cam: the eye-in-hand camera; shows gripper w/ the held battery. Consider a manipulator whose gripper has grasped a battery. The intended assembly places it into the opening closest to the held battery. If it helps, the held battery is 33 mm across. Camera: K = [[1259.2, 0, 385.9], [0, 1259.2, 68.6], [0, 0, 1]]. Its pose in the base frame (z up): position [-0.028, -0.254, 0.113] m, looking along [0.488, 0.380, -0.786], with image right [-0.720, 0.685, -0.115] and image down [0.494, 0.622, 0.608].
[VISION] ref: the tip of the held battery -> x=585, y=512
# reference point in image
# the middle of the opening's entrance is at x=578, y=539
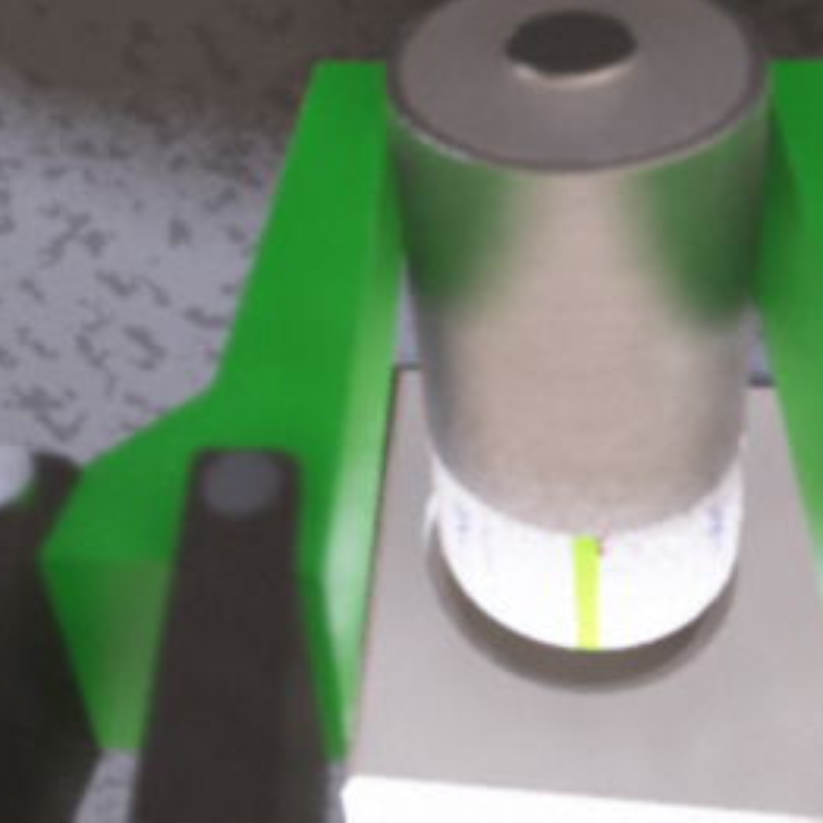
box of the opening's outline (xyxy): [440, 424, 720, 675]
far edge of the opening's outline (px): x=584, y=425
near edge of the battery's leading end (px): x=578, y=648
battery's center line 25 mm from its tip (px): x=580, y=353
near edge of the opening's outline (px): x=571, y=674
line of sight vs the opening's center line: 32°
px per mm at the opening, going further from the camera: 7.4
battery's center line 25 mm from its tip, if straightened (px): x=593, y=368
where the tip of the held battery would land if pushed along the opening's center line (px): x=582, y=572
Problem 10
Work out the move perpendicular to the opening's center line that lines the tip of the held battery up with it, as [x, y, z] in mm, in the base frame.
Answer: [0.3, -0.3, -4.3]
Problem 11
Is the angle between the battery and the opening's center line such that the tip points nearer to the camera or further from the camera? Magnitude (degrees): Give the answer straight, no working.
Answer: 4° nearer
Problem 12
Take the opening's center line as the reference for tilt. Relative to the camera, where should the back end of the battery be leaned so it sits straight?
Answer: Toward the camera
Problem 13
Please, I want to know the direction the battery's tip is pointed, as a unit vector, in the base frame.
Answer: [0.60, 0.80, 0.08]
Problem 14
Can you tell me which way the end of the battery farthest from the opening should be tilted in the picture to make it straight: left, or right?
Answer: Right
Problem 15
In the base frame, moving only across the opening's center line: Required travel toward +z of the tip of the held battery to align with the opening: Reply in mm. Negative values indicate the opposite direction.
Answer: -4.3
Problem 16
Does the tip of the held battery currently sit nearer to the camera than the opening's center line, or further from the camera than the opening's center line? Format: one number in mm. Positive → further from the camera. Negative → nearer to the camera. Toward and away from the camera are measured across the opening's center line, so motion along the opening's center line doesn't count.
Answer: -4.3
